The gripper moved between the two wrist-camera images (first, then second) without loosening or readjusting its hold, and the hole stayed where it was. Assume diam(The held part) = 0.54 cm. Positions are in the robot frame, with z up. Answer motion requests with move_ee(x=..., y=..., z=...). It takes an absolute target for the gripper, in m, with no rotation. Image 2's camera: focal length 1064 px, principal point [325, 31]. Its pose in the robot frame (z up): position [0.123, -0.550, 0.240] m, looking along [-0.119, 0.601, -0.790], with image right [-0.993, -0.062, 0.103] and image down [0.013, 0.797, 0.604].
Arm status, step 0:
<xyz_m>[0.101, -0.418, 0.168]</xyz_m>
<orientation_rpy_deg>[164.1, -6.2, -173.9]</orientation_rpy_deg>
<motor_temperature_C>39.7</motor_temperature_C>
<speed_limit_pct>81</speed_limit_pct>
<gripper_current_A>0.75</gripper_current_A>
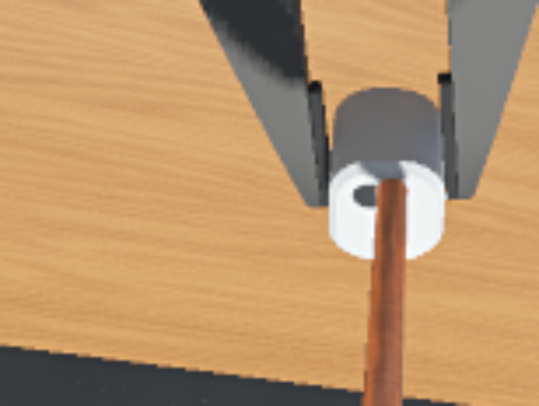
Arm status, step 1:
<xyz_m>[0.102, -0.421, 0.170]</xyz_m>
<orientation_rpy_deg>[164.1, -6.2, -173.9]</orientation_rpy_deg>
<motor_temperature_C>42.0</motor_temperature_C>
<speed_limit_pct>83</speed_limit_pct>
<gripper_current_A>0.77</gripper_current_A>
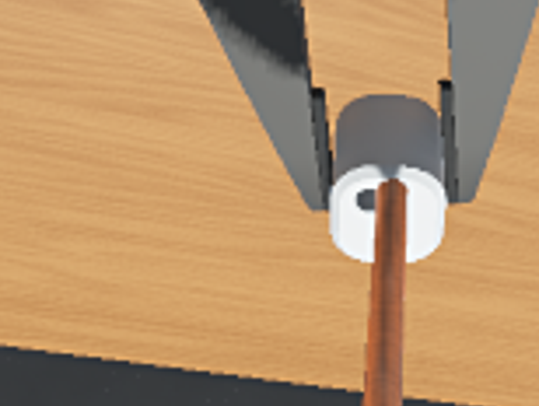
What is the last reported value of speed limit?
83%
